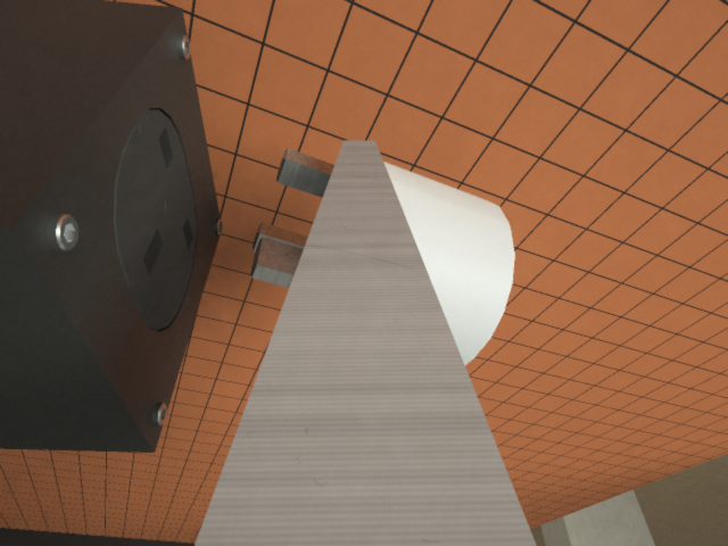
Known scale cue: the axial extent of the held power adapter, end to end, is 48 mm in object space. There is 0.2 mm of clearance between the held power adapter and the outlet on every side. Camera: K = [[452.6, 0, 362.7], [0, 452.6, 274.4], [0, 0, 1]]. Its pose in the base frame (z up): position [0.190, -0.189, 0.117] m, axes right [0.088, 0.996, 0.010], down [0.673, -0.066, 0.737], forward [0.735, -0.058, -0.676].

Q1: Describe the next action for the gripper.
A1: Swing the held power adapter's back end 14° up in the image and 12° closer to the camera, pivoting on its leading end. Shift the held power adapter 6.0 mm closer to the camera. Then slide it straight in.
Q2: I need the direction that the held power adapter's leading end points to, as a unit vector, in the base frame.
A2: [-0.47, -0.88, -0.01]
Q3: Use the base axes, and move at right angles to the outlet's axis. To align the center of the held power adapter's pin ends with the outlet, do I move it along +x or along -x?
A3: -x
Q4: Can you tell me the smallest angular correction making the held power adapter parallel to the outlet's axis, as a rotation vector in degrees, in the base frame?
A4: [-1, 0, 18]
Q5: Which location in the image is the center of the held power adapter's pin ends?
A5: [260, 231]
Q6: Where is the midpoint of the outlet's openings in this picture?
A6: [165, 224]
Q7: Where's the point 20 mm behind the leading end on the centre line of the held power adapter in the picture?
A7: [348, 257]
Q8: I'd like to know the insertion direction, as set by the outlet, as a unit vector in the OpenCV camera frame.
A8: [-1.00, -0.06, -0.07]
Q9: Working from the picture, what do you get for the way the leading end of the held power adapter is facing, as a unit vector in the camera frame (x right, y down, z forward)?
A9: [-0.92, -0.27, -0.29]
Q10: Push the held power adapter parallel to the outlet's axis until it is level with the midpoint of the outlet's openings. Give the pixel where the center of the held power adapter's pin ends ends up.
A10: [175, 226]
